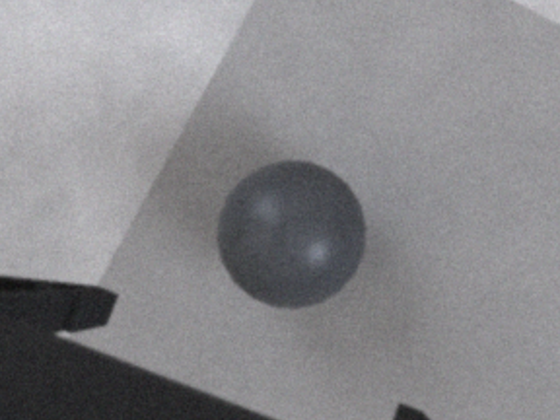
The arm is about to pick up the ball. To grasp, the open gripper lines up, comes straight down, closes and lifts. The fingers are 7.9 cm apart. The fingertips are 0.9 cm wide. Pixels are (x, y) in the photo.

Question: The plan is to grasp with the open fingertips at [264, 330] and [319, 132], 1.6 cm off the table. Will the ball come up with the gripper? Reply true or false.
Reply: true
